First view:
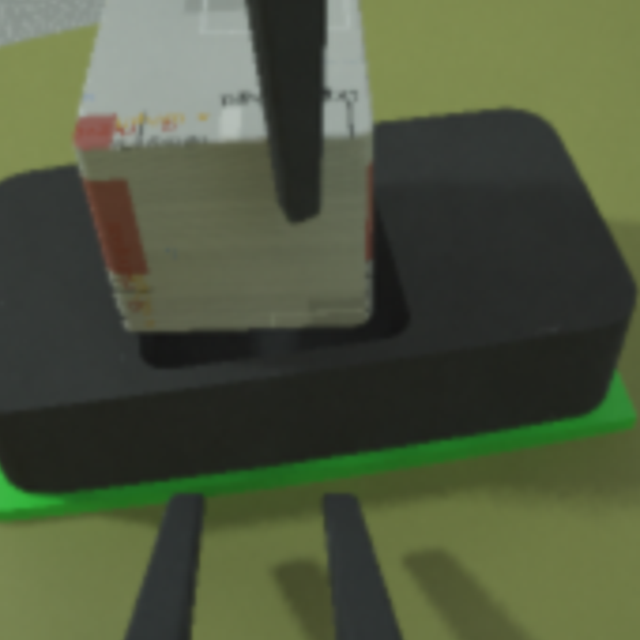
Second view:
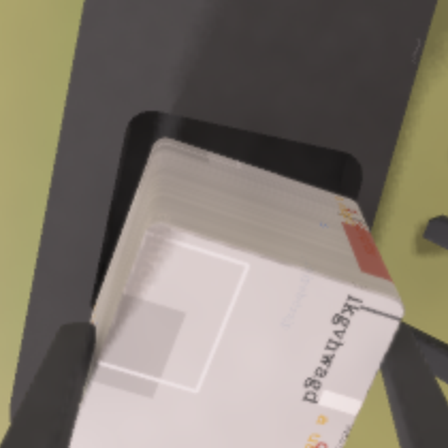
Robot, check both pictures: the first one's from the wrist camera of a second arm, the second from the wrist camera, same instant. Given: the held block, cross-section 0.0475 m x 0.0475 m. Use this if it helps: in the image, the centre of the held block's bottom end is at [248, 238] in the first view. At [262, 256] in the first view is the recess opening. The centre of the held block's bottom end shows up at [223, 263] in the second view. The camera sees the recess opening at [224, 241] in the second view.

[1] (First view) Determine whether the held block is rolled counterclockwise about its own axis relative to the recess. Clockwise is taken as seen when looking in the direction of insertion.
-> no
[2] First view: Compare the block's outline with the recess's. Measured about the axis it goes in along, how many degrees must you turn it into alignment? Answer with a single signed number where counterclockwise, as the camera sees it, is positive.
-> +8 degrees
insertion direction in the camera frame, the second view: [0.00, -0.29, 0.96]
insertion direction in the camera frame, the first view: [0.08, 0.67, 0.74]
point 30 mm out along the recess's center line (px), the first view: [249, 145]
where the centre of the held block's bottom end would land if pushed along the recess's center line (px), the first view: [250, 260]
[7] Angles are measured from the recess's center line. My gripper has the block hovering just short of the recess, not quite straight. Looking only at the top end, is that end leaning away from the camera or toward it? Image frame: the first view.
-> Toward the camera.
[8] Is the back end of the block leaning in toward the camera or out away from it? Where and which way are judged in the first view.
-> toward
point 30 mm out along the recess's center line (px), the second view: [222, 301]
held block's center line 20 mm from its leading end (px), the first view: [239, 166]
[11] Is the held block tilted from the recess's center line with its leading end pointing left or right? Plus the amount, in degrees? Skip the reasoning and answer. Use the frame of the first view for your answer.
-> 0°
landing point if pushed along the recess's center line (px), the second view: [224, 252]
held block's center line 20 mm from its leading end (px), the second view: [227, 305]
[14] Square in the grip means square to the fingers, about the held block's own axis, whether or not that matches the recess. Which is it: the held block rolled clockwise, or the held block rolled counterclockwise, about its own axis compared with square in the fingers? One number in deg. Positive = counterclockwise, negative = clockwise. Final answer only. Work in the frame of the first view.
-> -20
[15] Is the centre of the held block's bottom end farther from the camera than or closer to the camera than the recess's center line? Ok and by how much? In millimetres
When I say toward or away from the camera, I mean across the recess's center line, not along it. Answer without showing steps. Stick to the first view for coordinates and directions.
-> 1 mm closer
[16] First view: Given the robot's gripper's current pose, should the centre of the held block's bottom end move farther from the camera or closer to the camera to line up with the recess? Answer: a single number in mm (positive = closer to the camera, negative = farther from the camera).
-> -1
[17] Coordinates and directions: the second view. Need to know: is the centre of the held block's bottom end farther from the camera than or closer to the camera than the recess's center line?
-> farther
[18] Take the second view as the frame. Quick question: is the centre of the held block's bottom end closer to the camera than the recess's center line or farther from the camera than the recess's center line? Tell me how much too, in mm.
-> 3 mm farther
